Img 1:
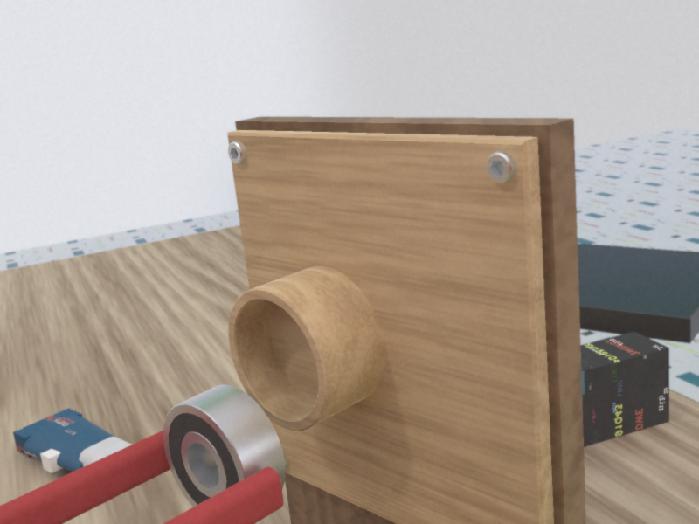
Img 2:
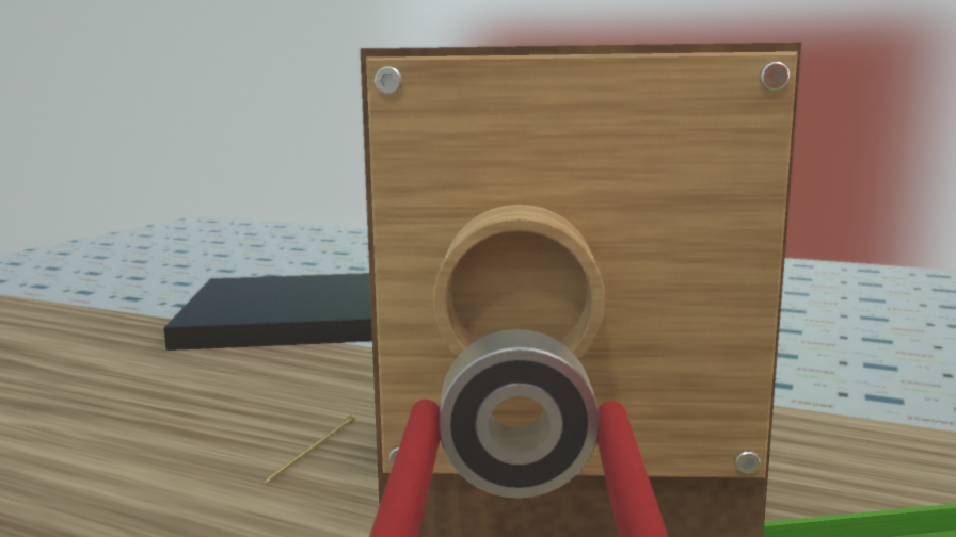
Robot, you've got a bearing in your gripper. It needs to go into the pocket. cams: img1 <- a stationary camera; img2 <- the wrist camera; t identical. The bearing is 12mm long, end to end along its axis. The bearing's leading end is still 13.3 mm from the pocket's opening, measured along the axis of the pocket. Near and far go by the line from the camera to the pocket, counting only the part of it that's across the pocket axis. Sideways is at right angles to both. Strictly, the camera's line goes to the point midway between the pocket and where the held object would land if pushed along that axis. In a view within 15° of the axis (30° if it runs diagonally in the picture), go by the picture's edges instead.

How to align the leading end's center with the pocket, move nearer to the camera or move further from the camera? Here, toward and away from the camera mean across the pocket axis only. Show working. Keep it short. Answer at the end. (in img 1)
Img 1: leading end at (241, 444), pocket at (273, 360)
Img 2: leading end at (516, 401), pocket at (518, 303)
Let g be the gap along the axis, d the offset away from img 1's camera, and s the offset downward in img 1
s ≈ 15.6 mm
In img 1 it looks 15.8 mm out along the axis: 0.83 g + 0.56 d - 0.02 s = 15.8
In img 2 it looks -0.6 mm across the axis (right is positive): -0.88 d + 0.48 s = -0.6
Solving: g = 13.2 mm, d = 9.2 mm
Answer: Nearer

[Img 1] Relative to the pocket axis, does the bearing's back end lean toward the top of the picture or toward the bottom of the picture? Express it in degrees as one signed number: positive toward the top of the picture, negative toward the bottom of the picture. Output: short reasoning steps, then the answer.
Leading end at (241, 444)
10 mm back along its center line: (210, 461)
If it were straight, that would be at (209, 460)
The difference has a component of 0.9 px toward the bottom of the picture
At about 4.11 px/mm, that's 0.9 / 4.11 = 0.2 mm
Its back end leans asin(0.2 / 10) = 1° that way, so its leading end points toward the top of the picture
Answer: -1

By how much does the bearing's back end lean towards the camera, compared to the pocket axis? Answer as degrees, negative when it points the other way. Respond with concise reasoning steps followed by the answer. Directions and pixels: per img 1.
Leading end at (241, 444)
10 mm back along its center line: (210, 461)
If it were straight, that would be at (209, 460)
The difference has a component of 0.9 px nearer to the camera
At about 1.94 px/mm, that's 0.9 / 1.94 = 0.5 mm
Its back end leans asin(0.5 / 10) = 3° that way, so its leading end points further from the camera
Answer: 3
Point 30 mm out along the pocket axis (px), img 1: (176, 404)
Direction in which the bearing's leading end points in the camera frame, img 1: [0.67, -0.27, 0.70]
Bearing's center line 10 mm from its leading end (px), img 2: (518, 420)
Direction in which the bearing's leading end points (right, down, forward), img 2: [0.00, -0.22, 0.98]
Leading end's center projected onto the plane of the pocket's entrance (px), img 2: (516, 378)
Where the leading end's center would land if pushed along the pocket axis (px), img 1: (281, 423)
